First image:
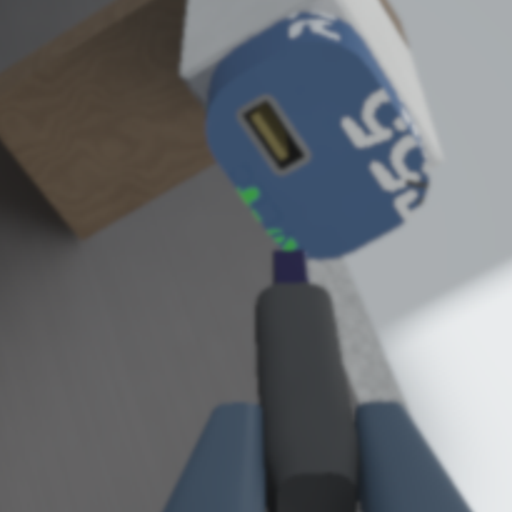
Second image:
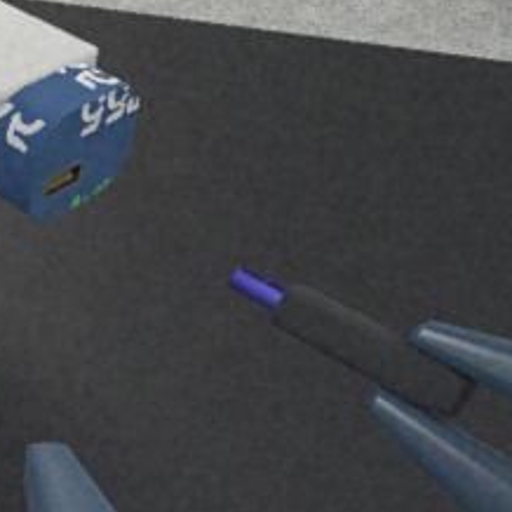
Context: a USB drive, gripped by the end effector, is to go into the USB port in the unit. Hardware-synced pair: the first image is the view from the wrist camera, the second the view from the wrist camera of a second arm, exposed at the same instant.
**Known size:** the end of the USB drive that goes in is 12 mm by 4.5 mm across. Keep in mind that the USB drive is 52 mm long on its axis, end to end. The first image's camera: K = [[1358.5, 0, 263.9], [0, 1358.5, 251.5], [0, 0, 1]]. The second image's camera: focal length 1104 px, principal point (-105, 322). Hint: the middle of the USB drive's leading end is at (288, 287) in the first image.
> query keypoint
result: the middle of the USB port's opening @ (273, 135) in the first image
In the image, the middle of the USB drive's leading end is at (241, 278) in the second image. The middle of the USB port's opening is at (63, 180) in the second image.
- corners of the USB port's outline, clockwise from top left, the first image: (241, 114), (267, 98), (306, 156), (280, 171)
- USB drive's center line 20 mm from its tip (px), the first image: (297, 362)
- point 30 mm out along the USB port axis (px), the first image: (278, 214)
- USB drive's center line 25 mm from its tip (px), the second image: (341, 333)
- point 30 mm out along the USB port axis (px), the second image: (160, 236)
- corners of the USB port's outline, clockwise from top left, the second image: (48, 180), (81, 162), (78, 179), (45, 197)
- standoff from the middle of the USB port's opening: 52 mm
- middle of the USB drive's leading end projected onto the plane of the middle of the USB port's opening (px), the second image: (65, 176)
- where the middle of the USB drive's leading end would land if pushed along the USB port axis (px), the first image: (279, 137)

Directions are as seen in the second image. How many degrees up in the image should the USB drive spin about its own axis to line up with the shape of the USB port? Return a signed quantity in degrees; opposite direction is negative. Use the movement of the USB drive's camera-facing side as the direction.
-32

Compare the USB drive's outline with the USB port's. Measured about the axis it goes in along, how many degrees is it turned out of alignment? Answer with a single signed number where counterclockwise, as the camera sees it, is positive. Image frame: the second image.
-32 degrees

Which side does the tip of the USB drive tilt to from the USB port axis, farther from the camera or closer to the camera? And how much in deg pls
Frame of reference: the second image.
2° farther

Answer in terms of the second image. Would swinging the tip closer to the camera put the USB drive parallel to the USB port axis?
yes

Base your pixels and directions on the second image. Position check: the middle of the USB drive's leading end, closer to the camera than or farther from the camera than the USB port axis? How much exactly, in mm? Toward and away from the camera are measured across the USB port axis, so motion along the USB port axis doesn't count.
0 mm

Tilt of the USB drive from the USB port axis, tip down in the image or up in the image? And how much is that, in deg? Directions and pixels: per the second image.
1° down
